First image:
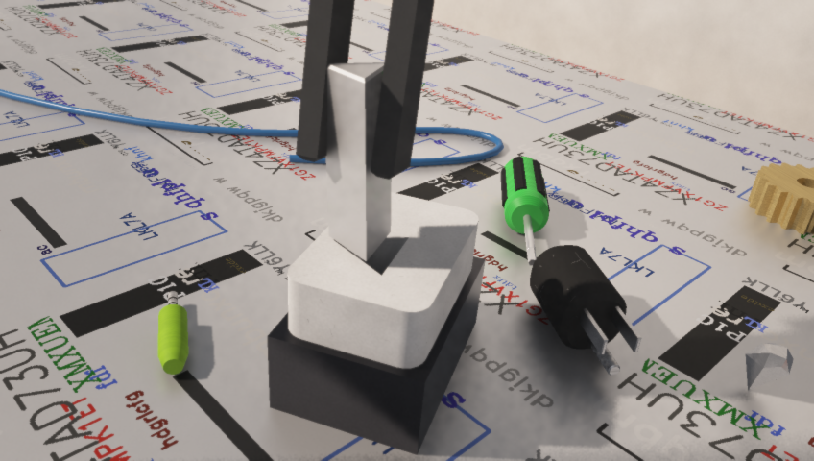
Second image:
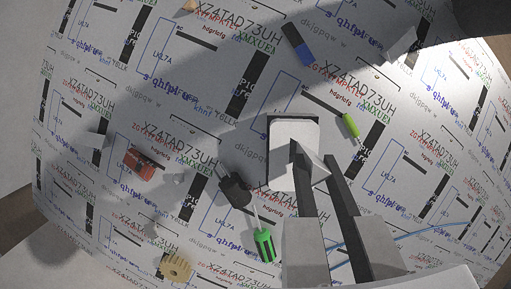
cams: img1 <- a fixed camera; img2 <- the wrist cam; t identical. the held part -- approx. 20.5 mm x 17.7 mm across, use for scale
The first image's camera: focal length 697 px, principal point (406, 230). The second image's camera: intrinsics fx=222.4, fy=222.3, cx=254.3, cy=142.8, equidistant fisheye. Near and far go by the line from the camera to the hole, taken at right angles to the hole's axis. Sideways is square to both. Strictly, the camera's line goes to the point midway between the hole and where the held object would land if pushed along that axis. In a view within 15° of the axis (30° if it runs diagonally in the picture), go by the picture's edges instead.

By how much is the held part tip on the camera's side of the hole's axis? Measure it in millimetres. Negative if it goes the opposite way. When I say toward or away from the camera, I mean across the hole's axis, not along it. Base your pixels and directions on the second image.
-2

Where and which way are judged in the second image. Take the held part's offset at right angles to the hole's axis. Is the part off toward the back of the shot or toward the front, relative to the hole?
Toward the back

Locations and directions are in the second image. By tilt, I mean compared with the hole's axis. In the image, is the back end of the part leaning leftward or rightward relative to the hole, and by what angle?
Rightward, 3°

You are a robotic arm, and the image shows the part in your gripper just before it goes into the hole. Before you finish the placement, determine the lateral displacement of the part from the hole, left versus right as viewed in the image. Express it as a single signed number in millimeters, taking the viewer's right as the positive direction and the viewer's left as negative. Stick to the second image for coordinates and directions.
+4 mm

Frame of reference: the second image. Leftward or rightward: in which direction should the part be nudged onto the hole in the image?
Leftward

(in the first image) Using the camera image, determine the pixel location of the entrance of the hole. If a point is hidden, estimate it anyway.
(374, 250)

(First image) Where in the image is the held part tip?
(362, 244)

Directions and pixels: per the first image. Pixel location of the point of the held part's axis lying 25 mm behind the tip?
(361, 173)

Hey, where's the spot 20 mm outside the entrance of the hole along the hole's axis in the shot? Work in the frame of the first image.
(377, 194)

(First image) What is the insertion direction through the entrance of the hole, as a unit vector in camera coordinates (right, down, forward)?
[-0.07, 0.86, 0.50]

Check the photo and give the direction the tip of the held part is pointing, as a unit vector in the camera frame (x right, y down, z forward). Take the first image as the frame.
[-0.02, 0.88, 0.48]

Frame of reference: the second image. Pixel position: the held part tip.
(302, 151)

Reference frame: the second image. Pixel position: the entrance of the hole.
(297, 151)

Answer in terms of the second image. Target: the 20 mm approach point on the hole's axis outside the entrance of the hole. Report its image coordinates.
(300, 157)

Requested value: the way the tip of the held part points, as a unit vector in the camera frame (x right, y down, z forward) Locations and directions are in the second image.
[0.01, -0.25, 0.97]

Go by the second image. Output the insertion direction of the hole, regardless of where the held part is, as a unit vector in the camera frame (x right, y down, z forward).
[0.06, -0.24, 0.97]

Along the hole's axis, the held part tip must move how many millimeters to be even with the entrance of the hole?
1 mm

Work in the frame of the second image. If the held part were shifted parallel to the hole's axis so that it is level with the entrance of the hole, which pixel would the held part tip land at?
(302, 151)

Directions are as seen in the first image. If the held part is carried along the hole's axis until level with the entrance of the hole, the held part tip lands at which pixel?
(362, 246)

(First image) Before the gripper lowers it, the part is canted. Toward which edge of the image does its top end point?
Left

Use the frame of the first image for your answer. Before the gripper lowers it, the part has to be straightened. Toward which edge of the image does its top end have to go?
Right
